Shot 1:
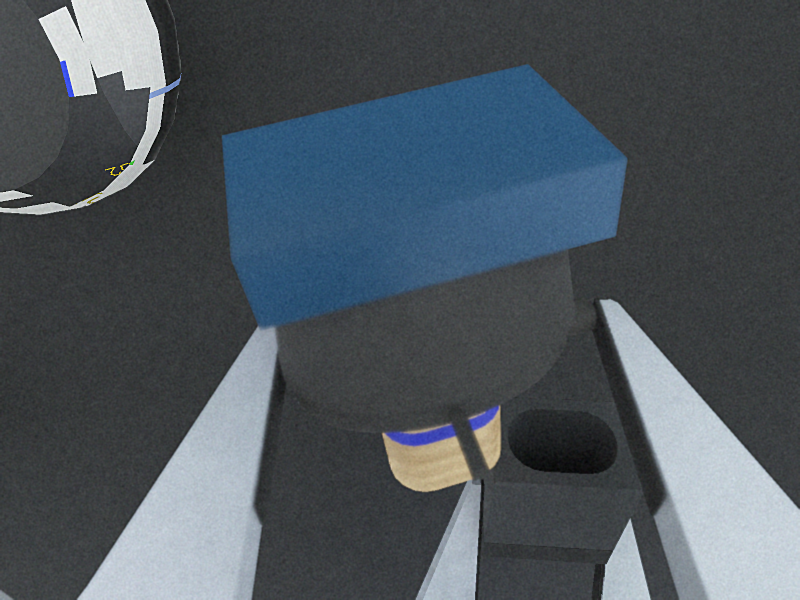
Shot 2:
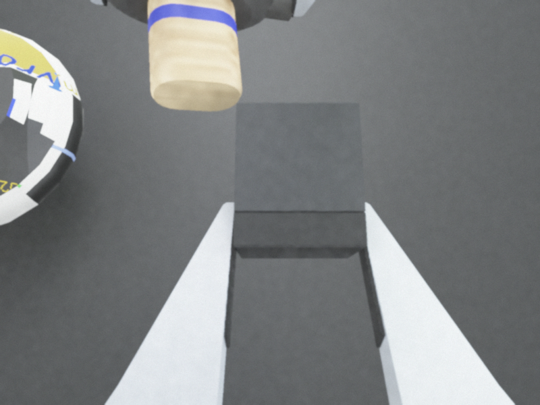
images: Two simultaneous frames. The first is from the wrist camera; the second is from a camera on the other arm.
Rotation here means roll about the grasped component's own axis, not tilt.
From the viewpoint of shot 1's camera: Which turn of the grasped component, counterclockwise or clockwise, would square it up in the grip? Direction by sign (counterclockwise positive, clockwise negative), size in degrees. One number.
-13
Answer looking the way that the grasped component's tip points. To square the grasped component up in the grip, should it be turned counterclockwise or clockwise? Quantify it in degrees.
13° clockwise
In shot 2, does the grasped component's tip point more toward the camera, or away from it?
Toward
